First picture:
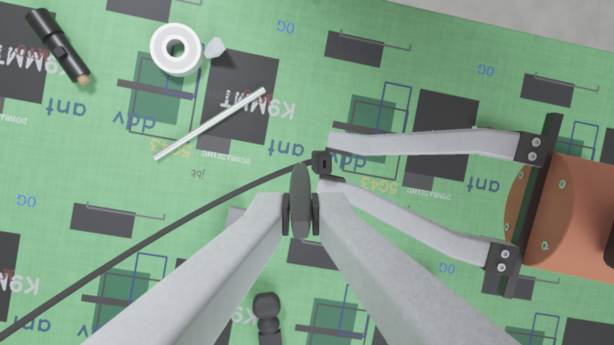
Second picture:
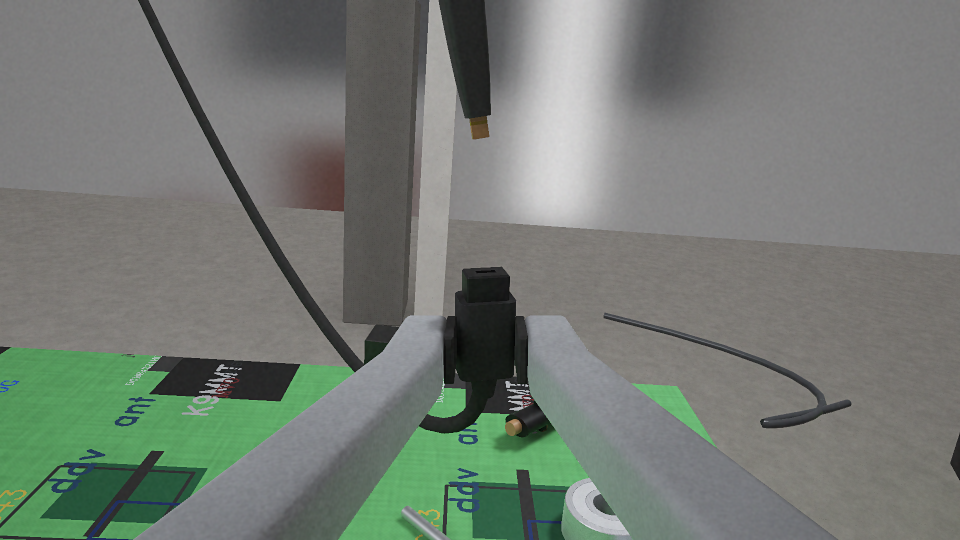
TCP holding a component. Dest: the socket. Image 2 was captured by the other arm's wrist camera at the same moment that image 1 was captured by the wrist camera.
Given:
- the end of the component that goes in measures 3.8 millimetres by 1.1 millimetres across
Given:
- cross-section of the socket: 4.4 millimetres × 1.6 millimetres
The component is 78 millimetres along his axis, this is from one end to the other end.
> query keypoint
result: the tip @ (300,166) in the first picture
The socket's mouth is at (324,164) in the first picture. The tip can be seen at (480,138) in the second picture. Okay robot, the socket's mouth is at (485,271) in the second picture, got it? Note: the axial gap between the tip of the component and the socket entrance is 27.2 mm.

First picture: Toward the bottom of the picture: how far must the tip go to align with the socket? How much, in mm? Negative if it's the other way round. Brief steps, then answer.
Tip at (300,166), socket at (324,164)
Gap along the axis ≈ 27.2 mm
Pushed straight in, it lands at (297,161)
Its miss has a component of 2.9 px toward the top of the picture
Scale that way ≈ 1.86 px/mm
Offset = 2.9 / 1.86 = 1.6 mm
So: 1.6

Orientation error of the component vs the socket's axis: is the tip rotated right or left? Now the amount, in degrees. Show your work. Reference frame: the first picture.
Tip at (300,166)
50 mm back along its center line: (300,199)
If it were straight, that would be at (309,179)
The difference has a component of 8.9 px left
At about 2.83 px/mm, that's 8.9 / 2.83 = 3.1 mm
Its tail end leans asin(3.1 / 50) = 4° that way, so its tip points right
So: Right, 4°

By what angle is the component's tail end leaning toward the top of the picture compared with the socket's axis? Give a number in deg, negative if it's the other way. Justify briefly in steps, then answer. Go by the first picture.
Tip at (300,166)
50 mm back along its center line: (300,199)
If it were straight, that would be at (309,179)
The difference has a component of 20.5 px toward the bottom of the picture
At about 2.8 px/mm, that's 20.5 / 2.8 = 7.3 mm
Its tail end leans asin(7.3 / 50) = 8° that way, so its tip points toward the top of the picture
So: -8

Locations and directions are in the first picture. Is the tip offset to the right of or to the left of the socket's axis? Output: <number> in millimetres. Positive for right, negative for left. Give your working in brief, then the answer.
Tip at (300,166), socket at (324,164)
Gap along the axis ≈ 27.2 mm
Pushed straight in, it lands at (297,161)
Its miss has a component of 27.2 px left
Scale that way ≈ 1.86 px/mm
Offset = 27.2 / 1.86 = 14.6 mm
So: -14.6

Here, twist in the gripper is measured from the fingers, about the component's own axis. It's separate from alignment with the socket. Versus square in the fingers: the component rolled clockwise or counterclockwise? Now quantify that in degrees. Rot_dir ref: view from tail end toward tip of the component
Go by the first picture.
Hard to tell from this view: somewhere between 7° clockwise and 26° counterclockwise. I'd look again from closer, or from another side.

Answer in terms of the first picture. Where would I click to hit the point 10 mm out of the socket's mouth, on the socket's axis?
(326,166)

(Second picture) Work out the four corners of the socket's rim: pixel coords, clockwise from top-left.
(475,271), (494,270), (496,272), (476,273)

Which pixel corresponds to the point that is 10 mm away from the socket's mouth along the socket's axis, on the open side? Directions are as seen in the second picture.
(486,227)

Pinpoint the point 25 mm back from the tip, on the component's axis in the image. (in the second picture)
(464,22)

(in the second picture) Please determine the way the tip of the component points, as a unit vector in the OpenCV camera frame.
[0.14, 0.95, 0.28]

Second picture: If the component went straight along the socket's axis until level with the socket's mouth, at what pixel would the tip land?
(479,253)
